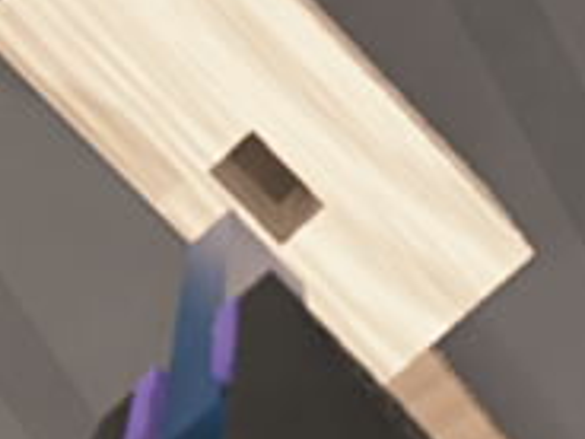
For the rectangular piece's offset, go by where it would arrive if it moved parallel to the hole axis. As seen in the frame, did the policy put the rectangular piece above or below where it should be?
Below

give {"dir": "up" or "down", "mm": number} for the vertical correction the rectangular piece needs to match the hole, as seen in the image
{"dir": "up", "mm": 2.6}

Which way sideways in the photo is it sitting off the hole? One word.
left

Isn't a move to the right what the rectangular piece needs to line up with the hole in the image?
Yes

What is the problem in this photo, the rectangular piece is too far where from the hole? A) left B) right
A
